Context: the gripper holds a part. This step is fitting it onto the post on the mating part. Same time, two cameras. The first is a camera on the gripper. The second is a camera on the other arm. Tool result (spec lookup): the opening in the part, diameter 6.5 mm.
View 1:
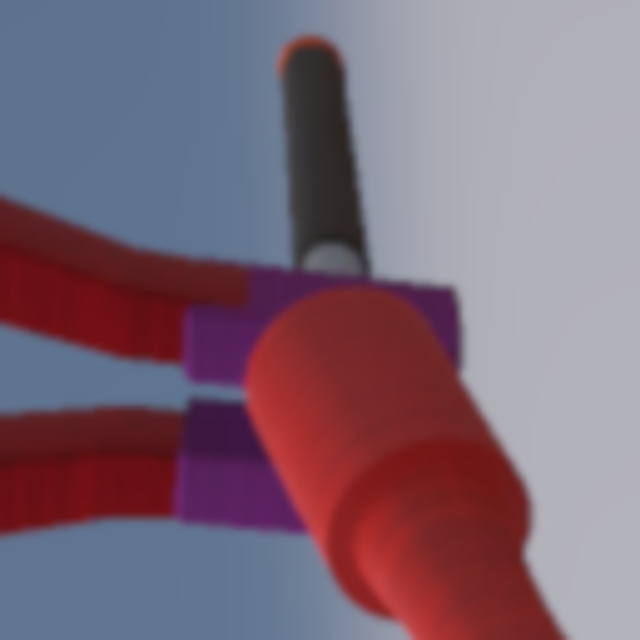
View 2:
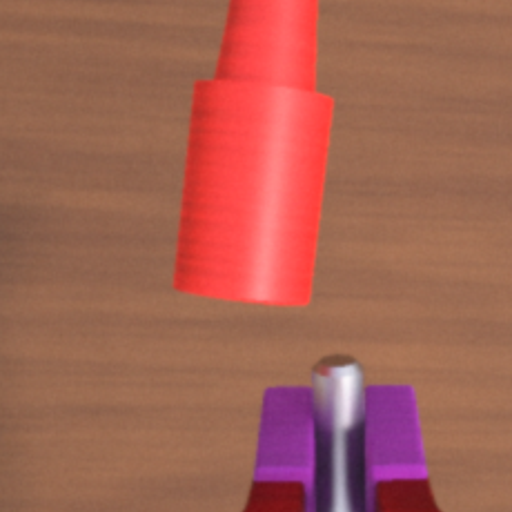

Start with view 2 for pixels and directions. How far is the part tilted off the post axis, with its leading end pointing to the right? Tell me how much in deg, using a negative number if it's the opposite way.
-8.7

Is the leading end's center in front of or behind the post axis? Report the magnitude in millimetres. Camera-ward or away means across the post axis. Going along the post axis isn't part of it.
In front, 1.4 mm

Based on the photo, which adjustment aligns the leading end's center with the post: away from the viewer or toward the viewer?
Away

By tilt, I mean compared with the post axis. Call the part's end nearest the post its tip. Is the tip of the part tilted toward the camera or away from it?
toward

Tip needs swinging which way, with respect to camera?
Away from the camera.

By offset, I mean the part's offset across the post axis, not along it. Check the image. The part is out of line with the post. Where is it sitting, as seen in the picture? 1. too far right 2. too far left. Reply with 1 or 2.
2
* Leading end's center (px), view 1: [343, 376]
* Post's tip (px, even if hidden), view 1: [351, 467]
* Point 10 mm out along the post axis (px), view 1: [356, 515]
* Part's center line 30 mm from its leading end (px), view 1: [463, 590]
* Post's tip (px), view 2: [337, 360]
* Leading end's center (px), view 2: [241, 296]
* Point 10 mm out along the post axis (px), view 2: [336, 277]
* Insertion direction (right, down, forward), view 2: [0.02, 0.93, 0.37]
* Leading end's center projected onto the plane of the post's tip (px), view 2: [244, 368]
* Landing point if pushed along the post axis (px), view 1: [339, 338]
